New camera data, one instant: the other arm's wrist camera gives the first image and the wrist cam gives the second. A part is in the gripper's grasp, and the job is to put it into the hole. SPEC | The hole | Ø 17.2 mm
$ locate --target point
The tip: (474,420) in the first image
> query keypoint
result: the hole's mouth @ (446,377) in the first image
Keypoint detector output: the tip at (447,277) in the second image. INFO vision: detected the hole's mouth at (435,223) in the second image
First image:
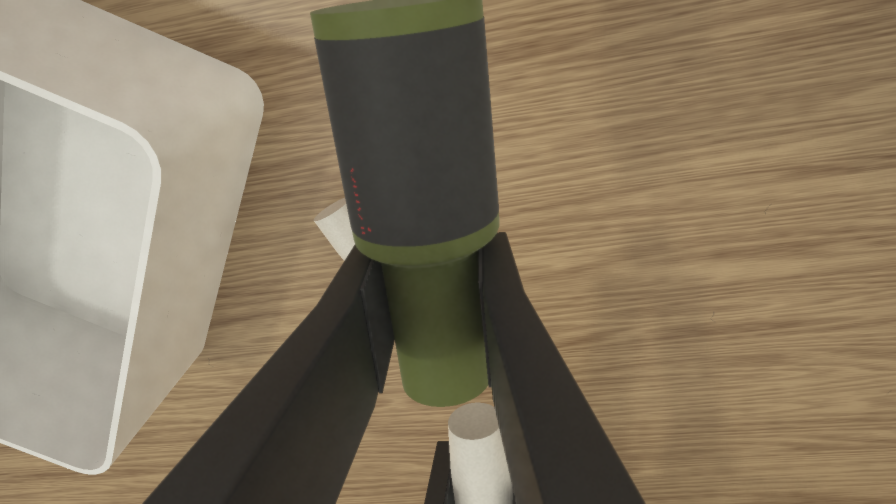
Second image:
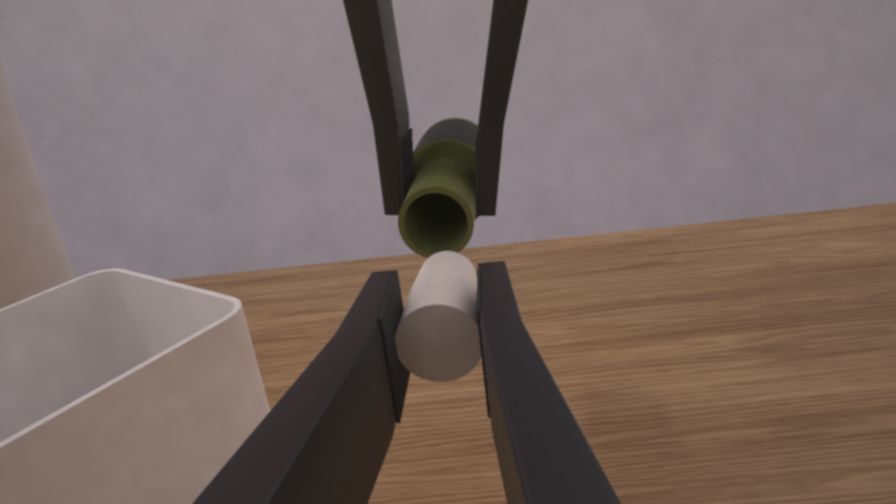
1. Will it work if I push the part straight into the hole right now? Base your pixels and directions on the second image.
Not yet. Move the part 6.2 mm left and 5.6 mm toward the camera. Then push it straight in.
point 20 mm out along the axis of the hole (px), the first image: (455,443)
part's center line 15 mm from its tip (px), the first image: (481,464)
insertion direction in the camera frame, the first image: [-0.11, -0.89, -0.43]
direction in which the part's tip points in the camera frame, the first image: [-0.13, -0.89, -0.43]
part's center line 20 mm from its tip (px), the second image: (442,315)
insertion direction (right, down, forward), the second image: [0.08, -0.37, 0.92]
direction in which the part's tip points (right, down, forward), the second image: [0.05, -0.37, 0.93]
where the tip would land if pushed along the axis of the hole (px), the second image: (453,248)
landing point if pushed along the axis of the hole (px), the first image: (467,357)
